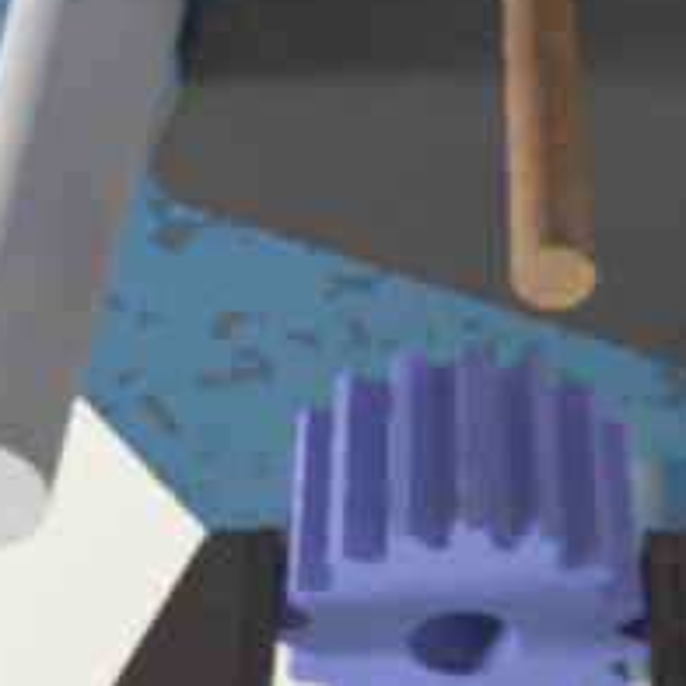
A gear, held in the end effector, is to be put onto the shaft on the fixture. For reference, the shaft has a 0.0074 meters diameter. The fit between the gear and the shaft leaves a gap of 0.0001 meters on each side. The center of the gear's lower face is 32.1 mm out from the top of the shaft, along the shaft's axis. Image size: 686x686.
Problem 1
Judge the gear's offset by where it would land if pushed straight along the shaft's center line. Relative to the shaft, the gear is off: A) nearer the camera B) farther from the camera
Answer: A

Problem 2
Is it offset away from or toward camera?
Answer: Toward

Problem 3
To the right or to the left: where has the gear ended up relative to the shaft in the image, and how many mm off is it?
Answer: To the left, 8.1 mm

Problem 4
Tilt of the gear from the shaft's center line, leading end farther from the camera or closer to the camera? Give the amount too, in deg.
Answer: closer, 4°

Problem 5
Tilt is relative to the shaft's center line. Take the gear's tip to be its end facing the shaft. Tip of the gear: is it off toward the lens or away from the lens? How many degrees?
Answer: Toward the lens, 4°

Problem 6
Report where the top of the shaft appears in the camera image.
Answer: x=554, y=278

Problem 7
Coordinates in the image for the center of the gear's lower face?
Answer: x=459, y=460

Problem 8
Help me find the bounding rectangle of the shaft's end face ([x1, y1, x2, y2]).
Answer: [513, 248, 594, 308]

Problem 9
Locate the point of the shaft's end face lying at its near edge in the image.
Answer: x=553, y=248

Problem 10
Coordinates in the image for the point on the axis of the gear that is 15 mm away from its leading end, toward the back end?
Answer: x=462, y=634

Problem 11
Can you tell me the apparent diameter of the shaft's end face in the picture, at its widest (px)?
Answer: 81 px

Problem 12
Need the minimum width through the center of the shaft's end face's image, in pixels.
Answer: 60 px

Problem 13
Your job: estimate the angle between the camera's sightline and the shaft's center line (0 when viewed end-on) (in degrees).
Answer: 42°

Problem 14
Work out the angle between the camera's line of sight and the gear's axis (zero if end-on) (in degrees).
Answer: 51°

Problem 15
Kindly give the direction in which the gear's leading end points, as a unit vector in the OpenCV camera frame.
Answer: [0.00, -0.63, 0.78]

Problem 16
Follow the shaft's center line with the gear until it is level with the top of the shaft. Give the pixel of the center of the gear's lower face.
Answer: x=460, y=186
